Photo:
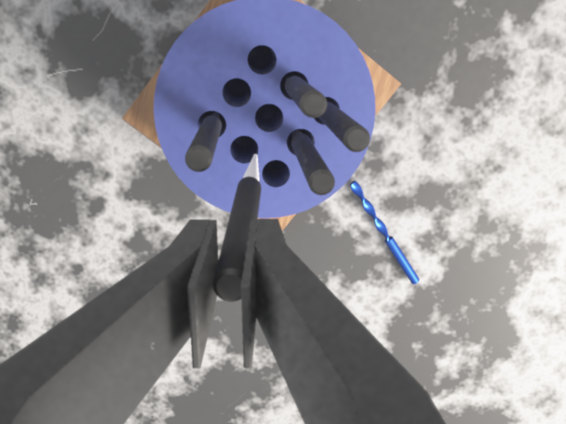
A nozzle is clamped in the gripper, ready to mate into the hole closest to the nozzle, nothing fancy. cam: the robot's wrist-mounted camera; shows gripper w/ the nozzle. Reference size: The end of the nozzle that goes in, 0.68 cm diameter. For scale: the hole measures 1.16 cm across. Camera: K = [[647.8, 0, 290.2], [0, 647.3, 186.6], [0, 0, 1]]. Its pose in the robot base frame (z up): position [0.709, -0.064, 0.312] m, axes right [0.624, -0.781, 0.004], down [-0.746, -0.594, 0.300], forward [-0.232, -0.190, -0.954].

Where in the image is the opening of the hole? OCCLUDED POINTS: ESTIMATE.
(244, 149)
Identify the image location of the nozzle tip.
(255, 155)
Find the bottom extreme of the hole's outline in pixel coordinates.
(244, 163)
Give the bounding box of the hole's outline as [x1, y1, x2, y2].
[230, 135, 258, 163]
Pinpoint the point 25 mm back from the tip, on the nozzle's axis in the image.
(252, 171)
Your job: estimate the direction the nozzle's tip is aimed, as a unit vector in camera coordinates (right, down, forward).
[-0.01, -0.28, 0.96]
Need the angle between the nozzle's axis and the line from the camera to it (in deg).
14°
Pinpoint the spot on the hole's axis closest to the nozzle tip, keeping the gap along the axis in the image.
(244, 153)
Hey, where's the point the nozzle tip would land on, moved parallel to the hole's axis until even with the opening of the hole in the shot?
(255, 151)
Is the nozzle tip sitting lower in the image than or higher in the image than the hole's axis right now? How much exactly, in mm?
Lower, 1 mm
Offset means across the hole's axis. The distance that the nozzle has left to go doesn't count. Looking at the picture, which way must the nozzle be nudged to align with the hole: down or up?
Up
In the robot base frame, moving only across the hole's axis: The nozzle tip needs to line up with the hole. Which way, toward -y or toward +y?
+y
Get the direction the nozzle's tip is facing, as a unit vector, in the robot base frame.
[-0.02, -0.01, -1.00]
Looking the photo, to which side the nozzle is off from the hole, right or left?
Right
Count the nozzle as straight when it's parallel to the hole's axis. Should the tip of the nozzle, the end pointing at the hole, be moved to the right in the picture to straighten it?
No
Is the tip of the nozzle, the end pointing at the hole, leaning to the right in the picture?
Yes
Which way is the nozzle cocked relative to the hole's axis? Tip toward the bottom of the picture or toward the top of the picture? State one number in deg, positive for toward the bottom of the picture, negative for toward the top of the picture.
-3
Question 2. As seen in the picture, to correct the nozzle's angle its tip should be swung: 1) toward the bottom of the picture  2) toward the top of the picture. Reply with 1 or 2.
1
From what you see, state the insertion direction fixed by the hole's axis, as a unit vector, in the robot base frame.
[-0.10, 0.00, -0.99]
